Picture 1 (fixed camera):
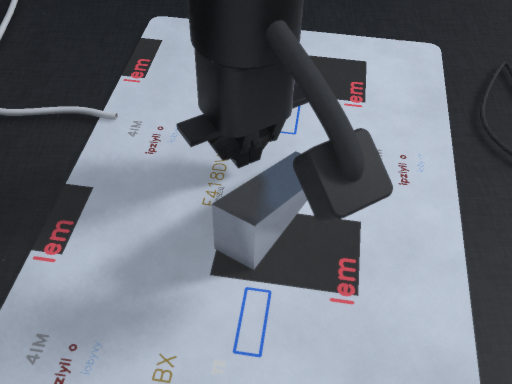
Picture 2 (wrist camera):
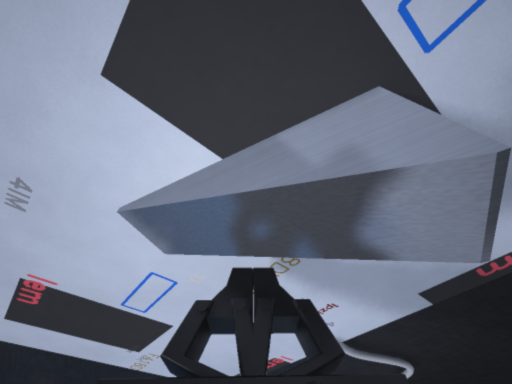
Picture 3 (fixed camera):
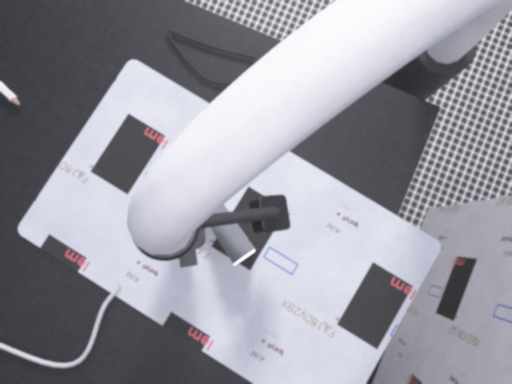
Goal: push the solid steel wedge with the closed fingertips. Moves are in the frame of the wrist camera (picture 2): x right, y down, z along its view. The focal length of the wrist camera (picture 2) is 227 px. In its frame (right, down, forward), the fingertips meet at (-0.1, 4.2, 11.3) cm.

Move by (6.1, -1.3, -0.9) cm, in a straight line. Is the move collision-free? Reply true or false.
true

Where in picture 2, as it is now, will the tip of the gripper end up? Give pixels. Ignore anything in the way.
(385, 254)

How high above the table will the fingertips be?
1.4 cm
